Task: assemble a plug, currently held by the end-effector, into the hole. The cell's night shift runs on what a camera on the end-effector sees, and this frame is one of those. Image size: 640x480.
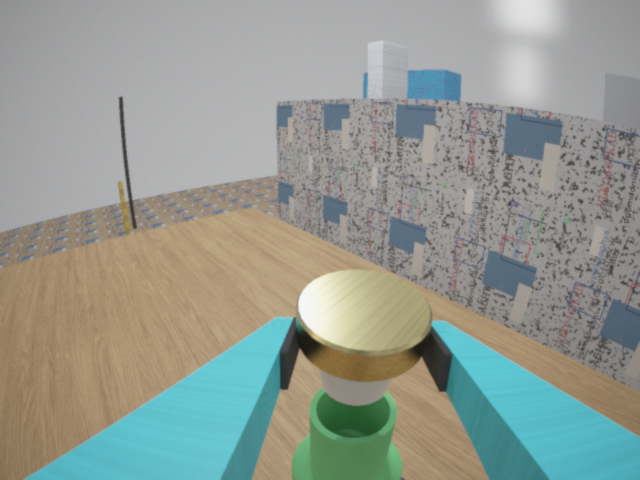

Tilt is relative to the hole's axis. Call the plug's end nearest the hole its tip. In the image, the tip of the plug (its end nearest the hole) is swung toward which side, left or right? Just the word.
left

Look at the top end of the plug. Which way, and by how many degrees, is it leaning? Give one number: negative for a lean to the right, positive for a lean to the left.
-2.0°

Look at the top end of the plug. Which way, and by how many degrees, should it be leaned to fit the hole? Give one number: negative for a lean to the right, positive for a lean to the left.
+2.0°

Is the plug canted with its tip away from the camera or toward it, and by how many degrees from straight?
Tip away from the camera, 5.4°

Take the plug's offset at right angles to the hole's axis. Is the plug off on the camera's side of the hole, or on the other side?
the camera's side

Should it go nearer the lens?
No
